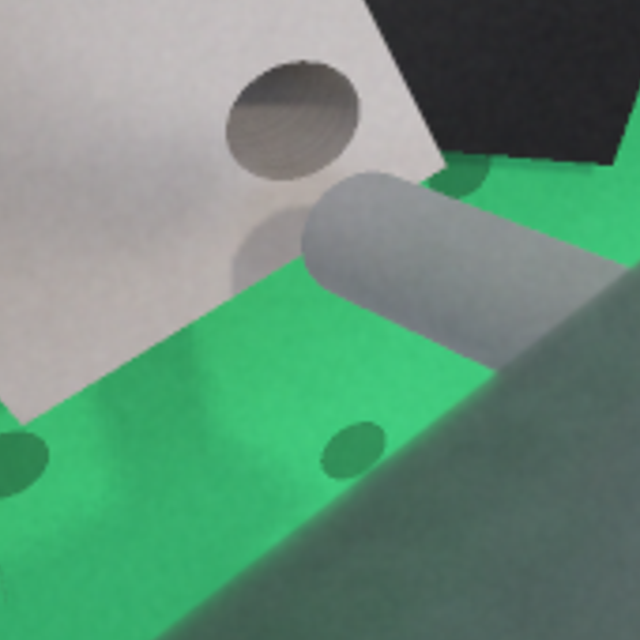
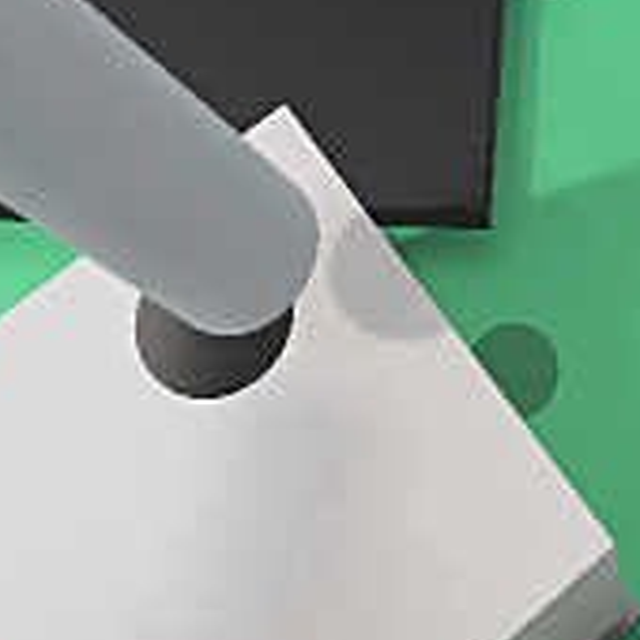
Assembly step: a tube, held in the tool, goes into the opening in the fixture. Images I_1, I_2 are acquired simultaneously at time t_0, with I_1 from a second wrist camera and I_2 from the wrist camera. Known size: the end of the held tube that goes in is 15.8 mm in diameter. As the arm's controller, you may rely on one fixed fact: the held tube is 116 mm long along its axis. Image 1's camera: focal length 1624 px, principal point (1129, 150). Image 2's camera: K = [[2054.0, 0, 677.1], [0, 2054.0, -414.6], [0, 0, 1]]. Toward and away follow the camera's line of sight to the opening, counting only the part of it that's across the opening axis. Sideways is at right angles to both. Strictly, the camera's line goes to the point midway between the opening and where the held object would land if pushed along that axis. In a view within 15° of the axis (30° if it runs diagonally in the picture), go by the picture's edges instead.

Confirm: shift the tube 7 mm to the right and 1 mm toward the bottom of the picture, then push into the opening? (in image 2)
Not yet. That move goes the wrong way. Tilt the tube's rear end 12° to the right, pivoting on its leading end. Move the tube 7 mm to the left and 1 mm toward the bottom of the picture. Then slide it straight in.
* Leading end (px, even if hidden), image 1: (361, 232)
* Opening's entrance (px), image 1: (294, 121)
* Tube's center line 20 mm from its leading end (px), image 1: (454, 273)
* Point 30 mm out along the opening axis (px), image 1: (411, 222)
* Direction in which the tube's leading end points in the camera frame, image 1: [-0.80, -0.21, 0.56]
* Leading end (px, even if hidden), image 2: (245, 253)
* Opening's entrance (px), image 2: (214, 315)
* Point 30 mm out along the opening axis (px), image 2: (152, 234)
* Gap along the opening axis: 19 mm
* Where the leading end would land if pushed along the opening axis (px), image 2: (278, 304)
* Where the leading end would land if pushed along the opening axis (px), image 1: (290, 168)
